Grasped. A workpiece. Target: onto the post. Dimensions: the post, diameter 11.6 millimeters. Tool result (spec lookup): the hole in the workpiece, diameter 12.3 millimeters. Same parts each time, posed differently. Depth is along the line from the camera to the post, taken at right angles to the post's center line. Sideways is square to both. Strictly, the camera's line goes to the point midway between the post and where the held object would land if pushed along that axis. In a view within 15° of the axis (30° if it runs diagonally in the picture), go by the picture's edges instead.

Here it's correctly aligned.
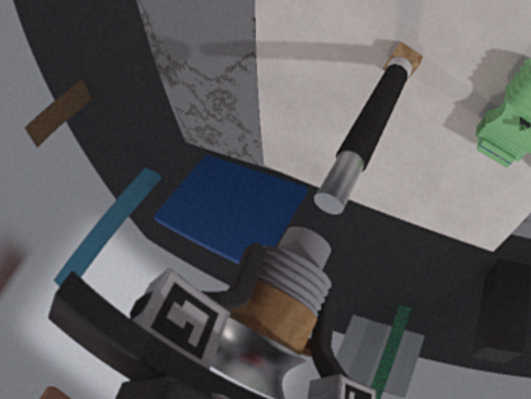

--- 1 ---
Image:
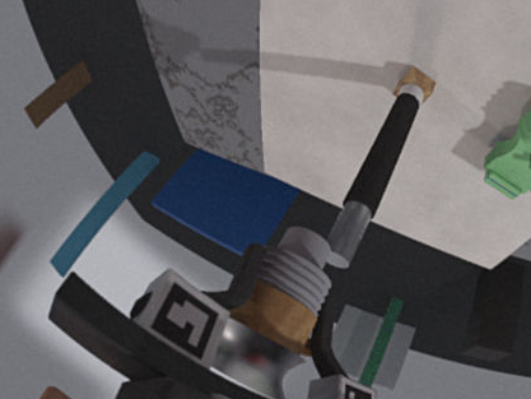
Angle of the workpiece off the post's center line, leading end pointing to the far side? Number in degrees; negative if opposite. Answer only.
+2
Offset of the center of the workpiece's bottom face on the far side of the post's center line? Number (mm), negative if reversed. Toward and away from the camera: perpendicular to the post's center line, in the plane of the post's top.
-7.7
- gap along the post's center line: 1.5 mm

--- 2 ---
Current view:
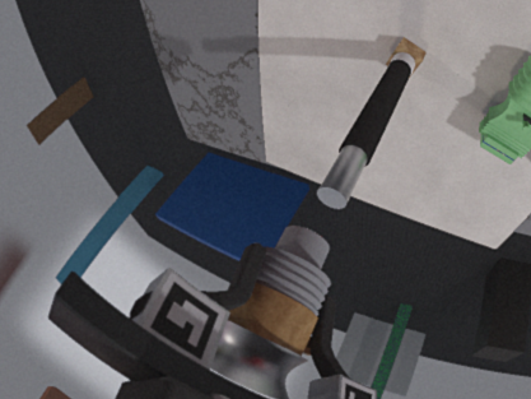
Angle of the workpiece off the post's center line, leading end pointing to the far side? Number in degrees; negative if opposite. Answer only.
-1
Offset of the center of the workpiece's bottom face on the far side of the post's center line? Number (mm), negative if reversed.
+1.5
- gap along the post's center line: 18.6 mm

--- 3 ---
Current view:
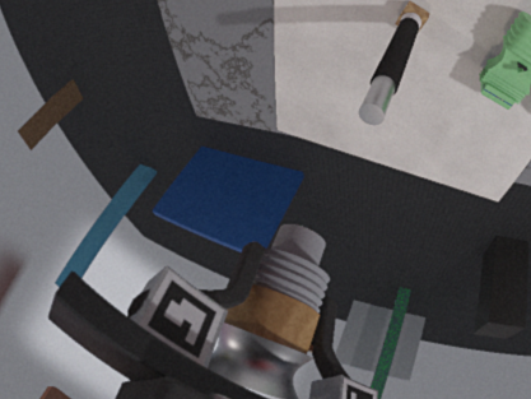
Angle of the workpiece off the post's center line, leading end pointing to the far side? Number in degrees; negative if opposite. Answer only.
-1
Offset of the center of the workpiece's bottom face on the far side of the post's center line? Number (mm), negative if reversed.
+9.7
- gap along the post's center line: 59.5 mm

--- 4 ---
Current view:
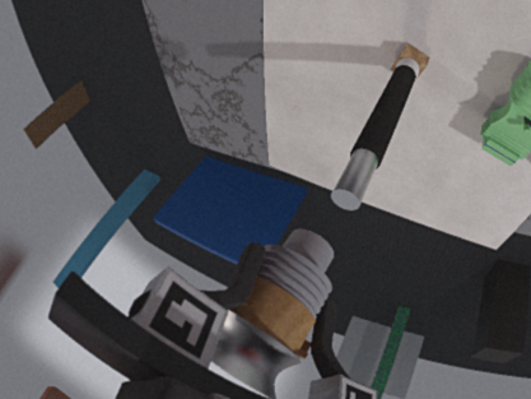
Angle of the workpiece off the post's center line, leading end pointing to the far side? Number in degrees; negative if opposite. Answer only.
+3
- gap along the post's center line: 22.4 mm

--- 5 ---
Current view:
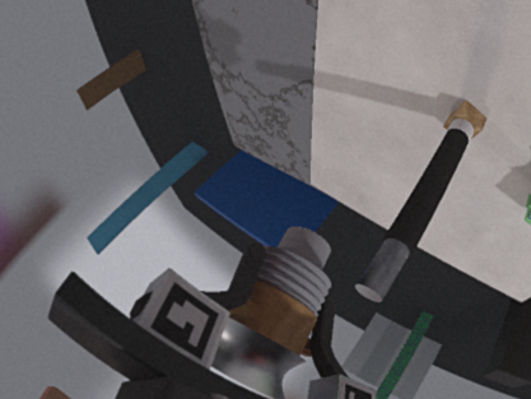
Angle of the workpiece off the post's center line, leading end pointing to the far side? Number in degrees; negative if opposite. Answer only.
+4
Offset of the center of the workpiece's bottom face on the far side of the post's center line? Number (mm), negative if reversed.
-15.1
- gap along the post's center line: 1.7 mm

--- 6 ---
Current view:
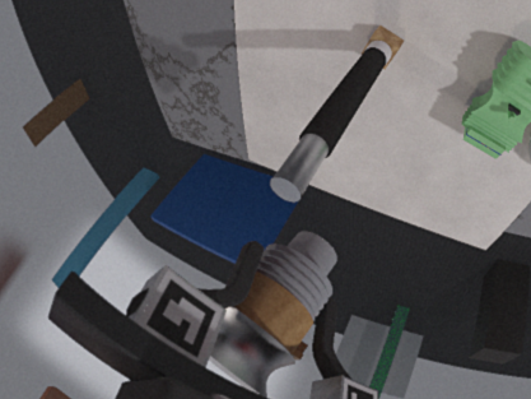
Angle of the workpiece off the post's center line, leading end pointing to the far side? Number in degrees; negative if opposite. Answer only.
+4
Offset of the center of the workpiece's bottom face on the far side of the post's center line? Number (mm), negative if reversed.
+8.6
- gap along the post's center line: 9.1 mm

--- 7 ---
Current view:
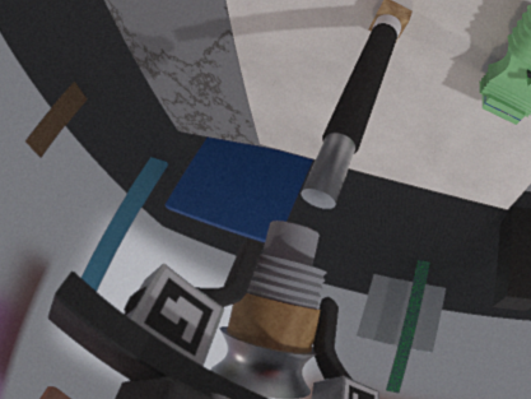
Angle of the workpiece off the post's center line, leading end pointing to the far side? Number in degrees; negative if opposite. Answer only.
-8
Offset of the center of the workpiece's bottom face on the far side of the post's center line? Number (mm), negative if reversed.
+7.0
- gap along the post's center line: 9.9 mm
